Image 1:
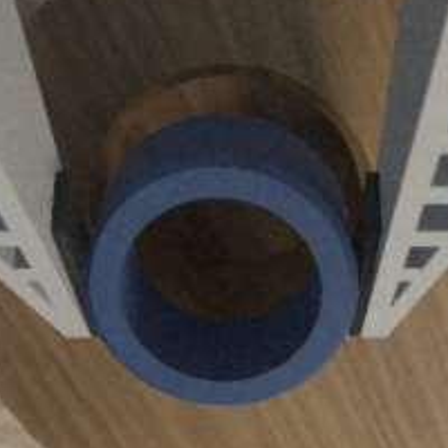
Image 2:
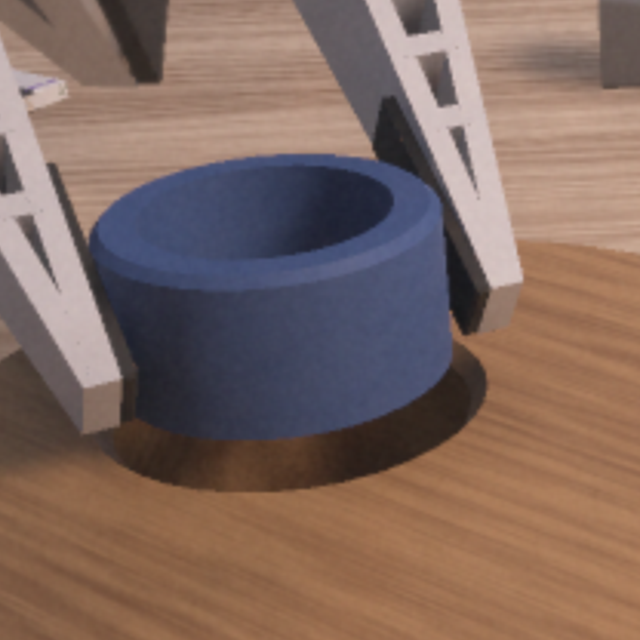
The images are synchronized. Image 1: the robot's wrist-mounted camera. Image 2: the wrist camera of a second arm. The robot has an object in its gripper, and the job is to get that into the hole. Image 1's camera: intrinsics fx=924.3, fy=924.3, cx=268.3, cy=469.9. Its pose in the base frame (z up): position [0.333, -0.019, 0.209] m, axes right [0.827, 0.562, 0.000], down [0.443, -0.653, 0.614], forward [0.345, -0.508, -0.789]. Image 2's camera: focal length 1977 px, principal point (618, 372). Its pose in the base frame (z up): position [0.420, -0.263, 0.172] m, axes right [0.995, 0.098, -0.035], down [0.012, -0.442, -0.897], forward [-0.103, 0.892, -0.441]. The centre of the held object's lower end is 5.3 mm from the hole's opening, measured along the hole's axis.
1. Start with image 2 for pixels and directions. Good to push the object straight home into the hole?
No. Move the object 2 mm away from the camera. Then push it straight in.
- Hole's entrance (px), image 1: (232, 215)
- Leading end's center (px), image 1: (225, 240)
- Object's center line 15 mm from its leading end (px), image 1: (221, 286)
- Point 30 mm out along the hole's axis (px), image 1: (225, 308)
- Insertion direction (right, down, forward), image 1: [0.00, -0.61, 0.79]
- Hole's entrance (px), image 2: (291, 395)
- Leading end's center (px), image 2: (283, 360)
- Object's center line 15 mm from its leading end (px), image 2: (268, 235)
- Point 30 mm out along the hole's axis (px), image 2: (261, 143)
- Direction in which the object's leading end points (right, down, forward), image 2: [0.04, 0.90, 0.44]
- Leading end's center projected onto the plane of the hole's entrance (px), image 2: (289, 403)
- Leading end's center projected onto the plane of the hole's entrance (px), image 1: (227, 226)
